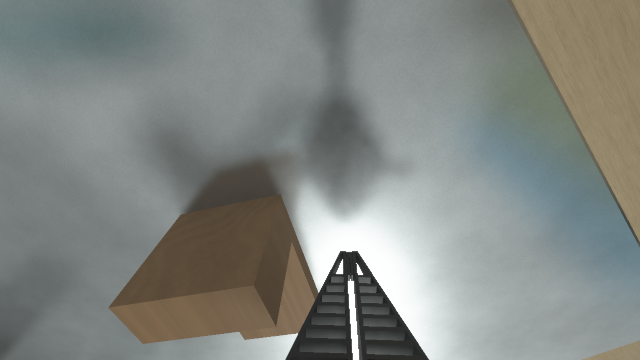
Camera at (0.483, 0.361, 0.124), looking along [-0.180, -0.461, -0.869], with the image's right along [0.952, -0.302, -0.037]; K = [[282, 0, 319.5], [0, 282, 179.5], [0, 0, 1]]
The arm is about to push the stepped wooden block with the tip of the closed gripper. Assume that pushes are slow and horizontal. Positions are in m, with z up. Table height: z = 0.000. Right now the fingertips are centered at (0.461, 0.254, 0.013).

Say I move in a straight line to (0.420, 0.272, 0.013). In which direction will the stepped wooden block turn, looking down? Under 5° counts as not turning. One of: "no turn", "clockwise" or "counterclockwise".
counterclockwise

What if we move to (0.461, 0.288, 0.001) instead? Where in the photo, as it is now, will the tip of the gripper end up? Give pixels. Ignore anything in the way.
(330, 191)
